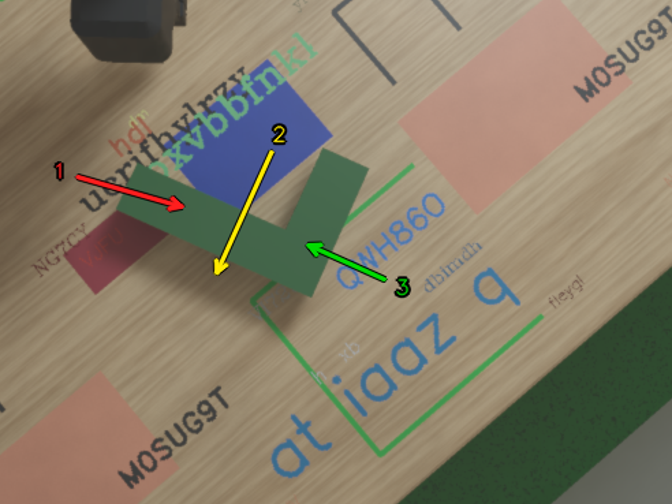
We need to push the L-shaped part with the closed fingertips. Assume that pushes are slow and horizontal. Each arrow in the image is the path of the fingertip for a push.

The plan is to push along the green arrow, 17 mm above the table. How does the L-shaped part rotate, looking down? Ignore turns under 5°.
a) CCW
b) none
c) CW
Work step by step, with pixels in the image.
The push goes from (384, 279) to (308, 245).
In the image, it goes mostly left.
The center of mass is at (255, 222).
The push's line passes through the center of mass.
Pushing left, through the center of mass, slides it with almost no turn.
Answer: b
